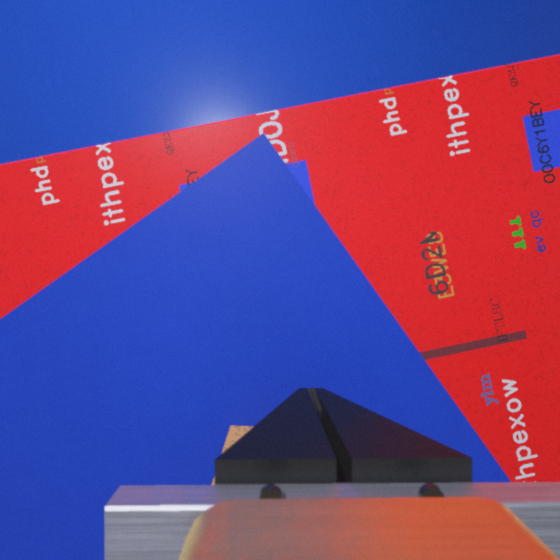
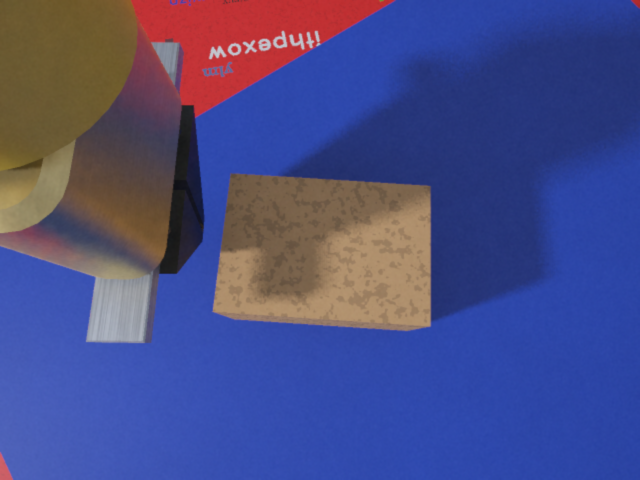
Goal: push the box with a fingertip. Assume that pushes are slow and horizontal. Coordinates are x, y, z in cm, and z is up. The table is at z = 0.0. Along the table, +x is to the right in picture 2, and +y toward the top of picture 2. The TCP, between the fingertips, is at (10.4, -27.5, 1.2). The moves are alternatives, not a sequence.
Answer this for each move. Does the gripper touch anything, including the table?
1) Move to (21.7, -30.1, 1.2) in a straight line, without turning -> Yes.
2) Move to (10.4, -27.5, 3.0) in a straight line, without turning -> No.
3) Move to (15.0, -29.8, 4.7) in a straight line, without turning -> Yes.
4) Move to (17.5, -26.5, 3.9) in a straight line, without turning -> Yes.
